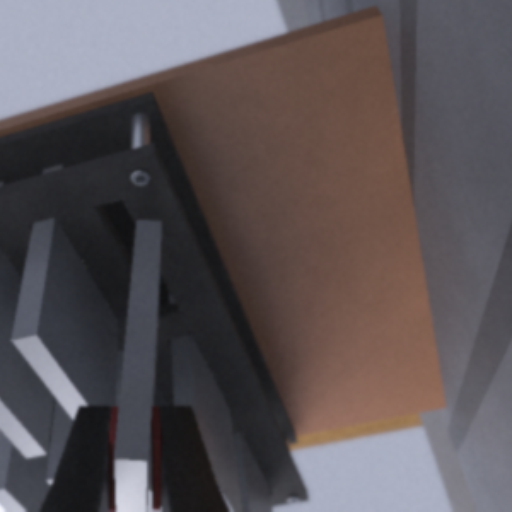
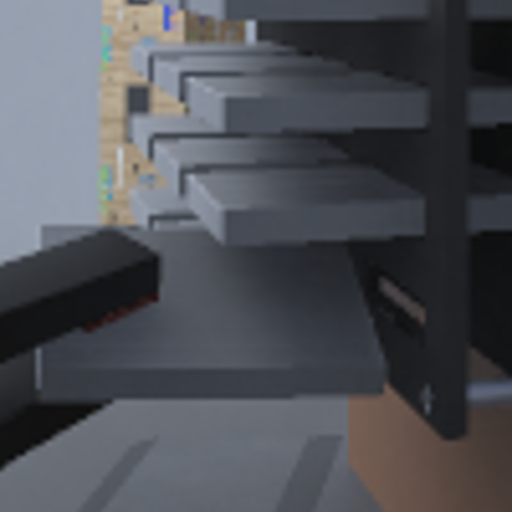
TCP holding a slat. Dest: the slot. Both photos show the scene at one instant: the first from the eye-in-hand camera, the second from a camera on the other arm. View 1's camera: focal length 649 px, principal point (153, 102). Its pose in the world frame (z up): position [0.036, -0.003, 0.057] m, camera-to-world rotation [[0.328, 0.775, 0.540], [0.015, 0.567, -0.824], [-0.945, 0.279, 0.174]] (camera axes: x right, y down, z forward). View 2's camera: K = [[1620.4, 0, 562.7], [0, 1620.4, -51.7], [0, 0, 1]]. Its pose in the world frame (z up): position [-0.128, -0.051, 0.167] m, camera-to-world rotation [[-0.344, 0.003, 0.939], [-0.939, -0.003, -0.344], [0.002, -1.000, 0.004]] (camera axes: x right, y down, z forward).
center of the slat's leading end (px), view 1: (147, 280)
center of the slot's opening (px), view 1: (141, 264)
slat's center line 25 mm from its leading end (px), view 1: (141, 366)
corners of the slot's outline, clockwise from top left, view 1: (96, 207), (122, 200), (179, 313), (157, 318)
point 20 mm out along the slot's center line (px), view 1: (140, 325)
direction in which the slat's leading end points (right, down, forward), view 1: [0.05, -0.60, 0.80]
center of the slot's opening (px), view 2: (391, 298)
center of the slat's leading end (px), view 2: (361, 308)
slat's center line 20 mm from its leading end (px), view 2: (253, 307)
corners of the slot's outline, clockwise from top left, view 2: (362, 256), (425, 305), (424, 346), (361, 292)
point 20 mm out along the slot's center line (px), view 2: (283, 306)
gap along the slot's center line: 5.4 mm
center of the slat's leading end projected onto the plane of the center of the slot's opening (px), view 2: (389, 306)
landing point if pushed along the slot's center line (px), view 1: (147, 264)

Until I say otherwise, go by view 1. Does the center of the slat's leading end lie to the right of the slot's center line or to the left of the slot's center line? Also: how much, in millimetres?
right, 1.9 mm

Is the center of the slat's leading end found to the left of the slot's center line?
no

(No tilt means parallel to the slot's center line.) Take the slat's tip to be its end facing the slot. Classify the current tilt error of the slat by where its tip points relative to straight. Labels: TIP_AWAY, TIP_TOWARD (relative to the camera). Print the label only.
TIP_TOWARD

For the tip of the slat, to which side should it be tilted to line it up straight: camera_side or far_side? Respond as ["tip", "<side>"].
["tip", "far_side"]

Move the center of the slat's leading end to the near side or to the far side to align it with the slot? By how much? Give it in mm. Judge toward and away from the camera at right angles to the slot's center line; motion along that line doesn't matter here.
near side, 0.3 mm

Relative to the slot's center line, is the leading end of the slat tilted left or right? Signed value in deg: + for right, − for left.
+4

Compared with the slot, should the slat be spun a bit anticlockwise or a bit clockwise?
anticlockwise

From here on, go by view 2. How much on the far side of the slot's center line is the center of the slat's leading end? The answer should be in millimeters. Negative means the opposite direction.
+1.3

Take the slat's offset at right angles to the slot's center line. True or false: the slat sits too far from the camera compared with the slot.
True
